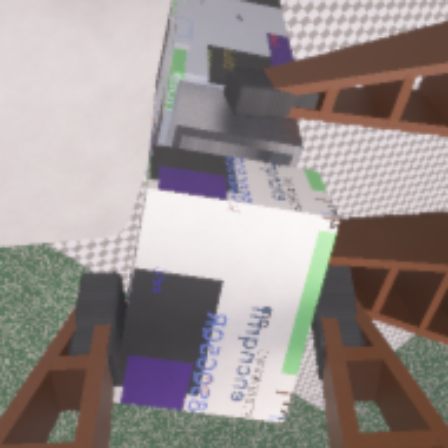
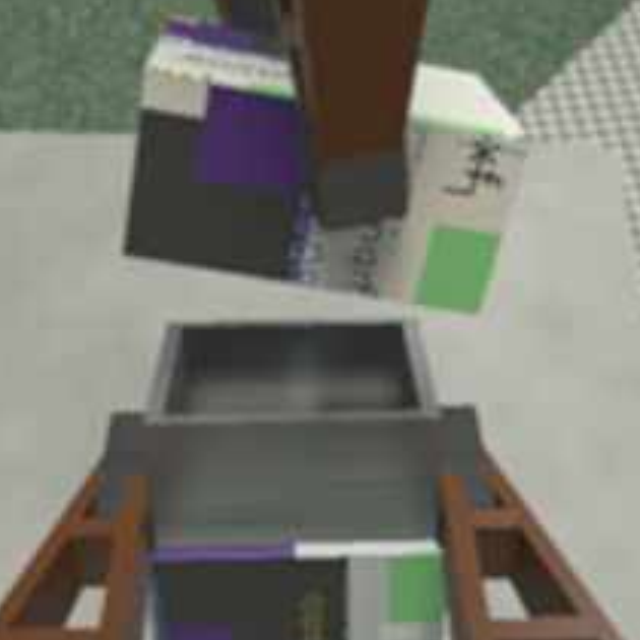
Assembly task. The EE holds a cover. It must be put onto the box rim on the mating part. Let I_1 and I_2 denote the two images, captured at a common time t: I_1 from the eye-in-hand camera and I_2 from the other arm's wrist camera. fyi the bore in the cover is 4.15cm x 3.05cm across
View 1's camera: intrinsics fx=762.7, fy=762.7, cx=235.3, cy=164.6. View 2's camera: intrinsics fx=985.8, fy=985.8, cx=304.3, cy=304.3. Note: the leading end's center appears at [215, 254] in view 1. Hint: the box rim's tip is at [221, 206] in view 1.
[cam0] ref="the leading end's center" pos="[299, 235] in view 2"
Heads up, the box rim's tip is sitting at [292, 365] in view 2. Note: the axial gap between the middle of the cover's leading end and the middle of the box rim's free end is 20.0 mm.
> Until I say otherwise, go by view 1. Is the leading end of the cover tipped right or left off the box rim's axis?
left

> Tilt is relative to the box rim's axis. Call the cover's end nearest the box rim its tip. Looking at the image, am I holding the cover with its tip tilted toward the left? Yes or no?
Yes

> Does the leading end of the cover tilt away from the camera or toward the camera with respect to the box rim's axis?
away

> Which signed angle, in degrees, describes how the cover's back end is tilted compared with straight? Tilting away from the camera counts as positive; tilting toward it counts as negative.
-12°

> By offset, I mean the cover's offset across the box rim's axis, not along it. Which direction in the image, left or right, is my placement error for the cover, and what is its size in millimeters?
Left, 1.7 mm

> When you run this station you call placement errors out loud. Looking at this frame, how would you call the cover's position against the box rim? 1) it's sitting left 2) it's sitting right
1

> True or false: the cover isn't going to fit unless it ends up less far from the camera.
False

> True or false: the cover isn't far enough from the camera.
True

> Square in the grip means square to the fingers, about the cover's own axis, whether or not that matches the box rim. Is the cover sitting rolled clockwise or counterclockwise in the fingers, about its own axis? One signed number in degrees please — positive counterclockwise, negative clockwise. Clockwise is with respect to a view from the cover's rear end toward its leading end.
-13

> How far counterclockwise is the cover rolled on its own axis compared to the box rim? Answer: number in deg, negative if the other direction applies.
1

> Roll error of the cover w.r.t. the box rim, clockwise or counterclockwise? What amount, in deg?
counterclockwise, 1°
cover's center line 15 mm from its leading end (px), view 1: [218, 290]
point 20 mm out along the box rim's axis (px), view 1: [223, 261]
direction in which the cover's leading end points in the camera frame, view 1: [-0.07, -0.36, 0.93]
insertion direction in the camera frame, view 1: [-0.04, -0.55, 0.83]
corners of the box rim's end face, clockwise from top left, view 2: [167, 321], [417, 316], [441, 417], [142, 423]
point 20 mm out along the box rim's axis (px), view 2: [288, 241]
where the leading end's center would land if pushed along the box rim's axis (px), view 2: [302, 357]
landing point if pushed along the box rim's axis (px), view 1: [214, 200]
